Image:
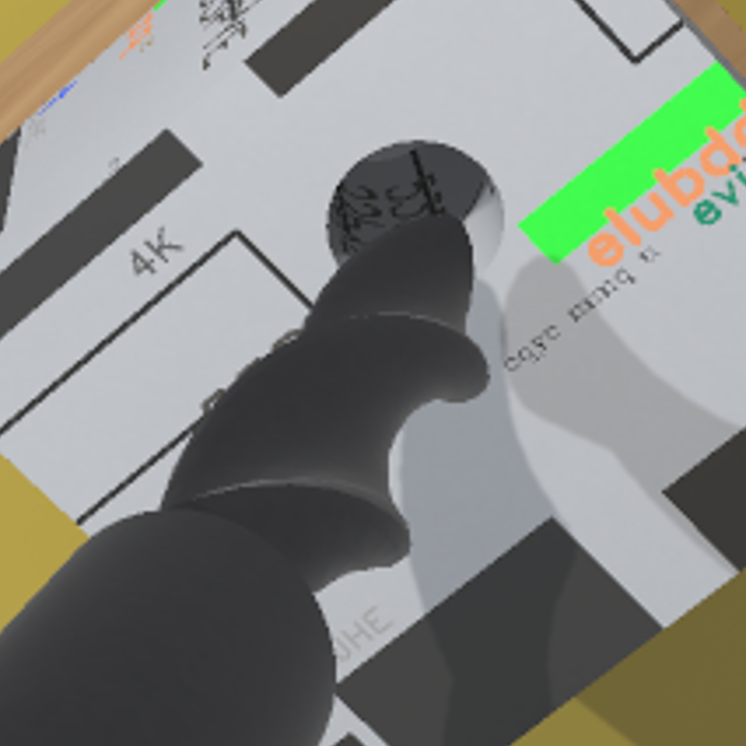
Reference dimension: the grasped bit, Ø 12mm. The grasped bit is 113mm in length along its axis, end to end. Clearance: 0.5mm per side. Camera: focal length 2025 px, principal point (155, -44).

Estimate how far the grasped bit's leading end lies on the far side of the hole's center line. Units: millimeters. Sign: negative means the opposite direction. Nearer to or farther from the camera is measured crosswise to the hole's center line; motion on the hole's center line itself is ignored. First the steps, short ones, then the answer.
Leading end at (431, 296), hole at (415, 223)
Gap along the axis ≈ 9.2 mm
Pushed straight in, it lands at (415, 241)
Its miss has a component of 16.7 px to the far side
Scale that way ≈ 12.5 px/mm
Offset = 16.7 / 12.5 = 1.3 mm
Answer: 1.3
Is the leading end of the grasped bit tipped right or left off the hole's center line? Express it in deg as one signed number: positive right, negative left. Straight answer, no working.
12
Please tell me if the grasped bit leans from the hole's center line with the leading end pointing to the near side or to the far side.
far side
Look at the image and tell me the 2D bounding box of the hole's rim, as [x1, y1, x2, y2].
[326, 141, 504, 304]
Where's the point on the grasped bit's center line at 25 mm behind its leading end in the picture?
(365, 394)
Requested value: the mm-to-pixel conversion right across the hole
13.7
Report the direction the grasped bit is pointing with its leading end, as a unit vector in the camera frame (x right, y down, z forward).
[0.28, -0.06, 0.96]
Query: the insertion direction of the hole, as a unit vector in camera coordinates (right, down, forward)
[0.00, -0.28, 0.96]
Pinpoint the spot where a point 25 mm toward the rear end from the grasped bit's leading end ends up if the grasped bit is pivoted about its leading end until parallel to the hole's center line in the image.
(489, 488)
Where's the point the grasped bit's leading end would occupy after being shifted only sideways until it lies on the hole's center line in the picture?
(431, 277)
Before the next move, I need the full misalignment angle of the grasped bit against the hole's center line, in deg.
21
